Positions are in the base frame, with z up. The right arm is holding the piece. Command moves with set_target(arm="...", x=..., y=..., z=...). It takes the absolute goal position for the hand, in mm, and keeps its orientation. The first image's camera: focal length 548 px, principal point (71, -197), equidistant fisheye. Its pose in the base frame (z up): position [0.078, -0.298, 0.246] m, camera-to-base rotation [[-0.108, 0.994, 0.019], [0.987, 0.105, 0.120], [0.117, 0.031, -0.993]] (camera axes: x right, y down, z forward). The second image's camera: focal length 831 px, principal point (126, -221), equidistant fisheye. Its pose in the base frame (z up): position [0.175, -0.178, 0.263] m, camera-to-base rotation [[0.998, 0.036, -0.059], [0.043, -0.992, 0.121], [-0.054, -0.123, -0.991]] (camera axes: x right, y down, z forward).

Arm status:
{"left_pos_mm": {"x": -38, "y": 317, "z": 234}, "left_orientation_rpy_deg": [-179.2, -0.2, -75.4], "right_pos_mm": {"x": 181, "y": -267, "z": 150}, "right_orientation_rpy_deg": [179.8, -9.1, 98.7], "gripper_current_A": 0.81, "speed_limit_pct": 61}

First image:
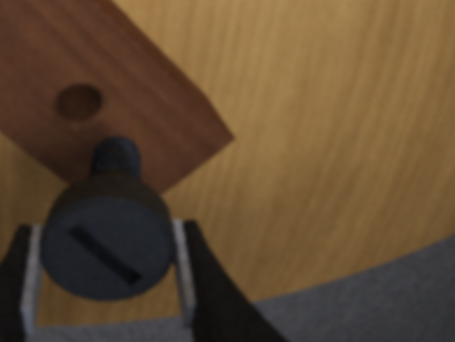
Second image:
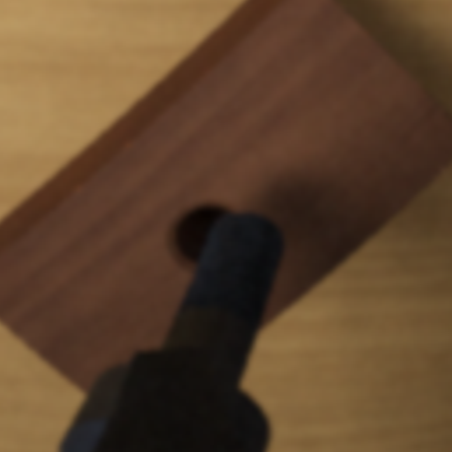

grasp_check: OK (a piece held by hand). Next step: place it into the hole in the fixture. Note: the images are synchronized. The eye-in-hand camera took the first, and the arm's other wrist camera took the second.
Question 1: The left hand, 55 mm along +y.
set_target(arm="left", x=-38, y=372, z=234)
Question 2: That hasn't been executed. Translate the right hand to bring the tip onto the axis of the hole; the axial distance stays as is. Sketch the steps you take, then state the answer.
Now at {"x": 181, "y": -267, "z": 150}
Move by {"x": -7, "y": -10, "z": 0}
x: 181 - 7 = 174
y: -267 - 10 = -277
z: 150 + 0 = 150
Final answer: set_target(arm="right", x=174, y=-277, z=150)
